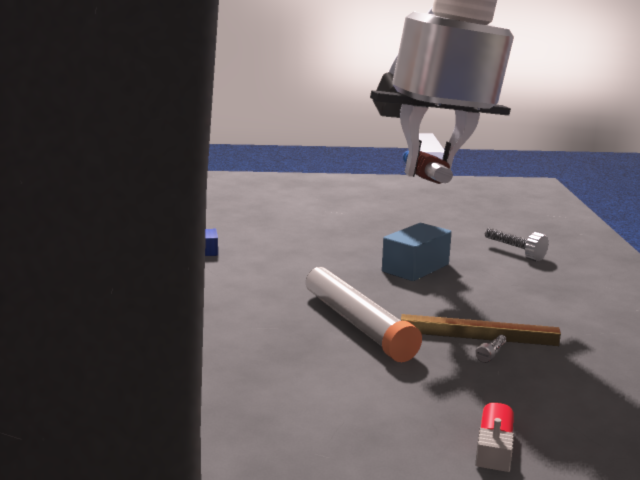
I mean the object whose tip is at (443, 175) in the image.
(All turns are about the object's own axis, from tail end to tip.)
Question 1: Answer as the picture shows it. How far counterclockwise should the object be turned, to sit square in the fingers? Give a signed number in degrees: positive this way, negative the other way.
13

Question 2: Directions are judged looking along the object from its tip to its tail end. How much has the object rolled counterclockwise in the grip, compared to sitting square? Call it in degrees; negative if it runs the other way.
-13

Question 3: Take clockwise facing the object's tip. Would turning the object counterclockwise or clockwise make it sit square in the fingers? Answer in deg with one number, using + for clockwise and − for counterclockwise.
-13
